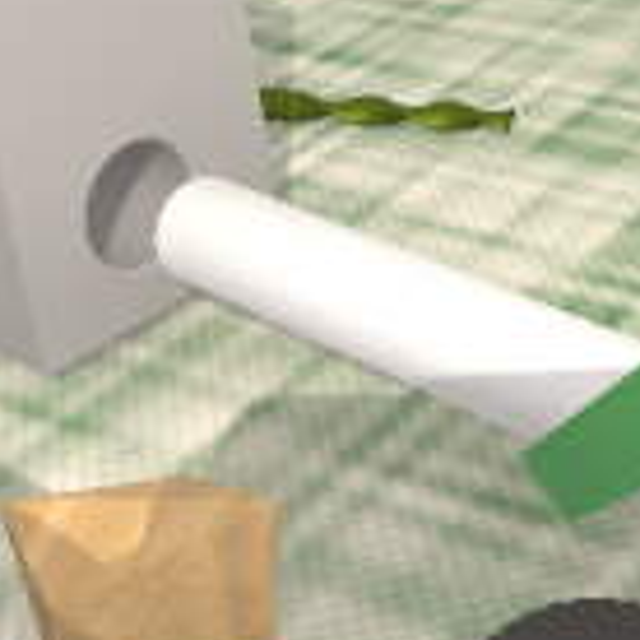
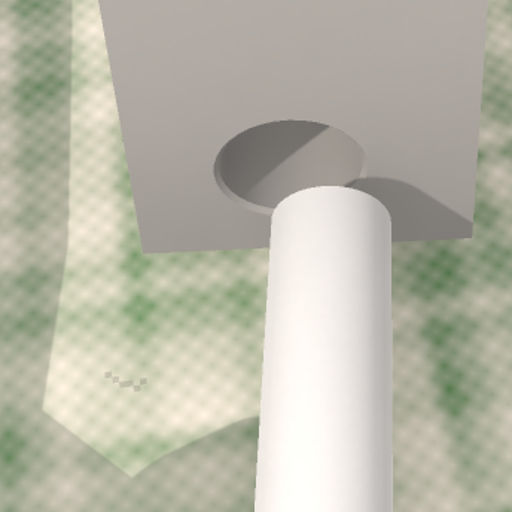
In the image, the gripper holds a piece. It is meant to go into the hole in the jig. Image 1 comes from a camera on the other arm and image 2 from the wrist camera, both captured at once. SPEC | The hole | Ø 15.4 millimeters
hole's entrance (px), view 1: (142, 206)
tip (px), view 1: (200, 228)
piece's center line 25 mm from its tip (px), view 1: (347, 290)
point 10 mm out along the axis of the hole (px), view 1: (201, 227)
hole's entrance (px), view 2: (291, 169)
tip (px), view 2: (331, 222)
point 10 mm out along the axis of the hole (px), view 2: (292, 246)
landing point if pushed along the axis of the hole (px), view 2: (329, 188)
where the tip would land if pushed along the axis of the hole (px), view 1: (174, 219)
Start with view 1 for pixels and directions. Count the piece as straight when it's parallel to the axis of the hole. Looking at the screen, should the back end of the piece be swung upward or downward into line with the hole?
upward
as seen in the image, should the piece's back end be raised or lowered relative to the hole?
it should be raised.
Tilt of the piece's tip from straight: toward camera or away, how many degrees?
Away, 3°
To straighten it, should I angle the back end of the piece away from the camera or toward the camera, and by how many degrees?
Away from the camera, 3 degrees
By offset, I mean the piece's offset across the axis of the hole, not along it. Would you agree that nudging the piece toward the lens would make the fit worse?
No
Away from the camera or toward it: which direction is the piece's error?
Away from the camera.
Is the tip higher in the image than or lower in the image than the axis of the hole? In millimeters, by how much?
0.1 mm lower
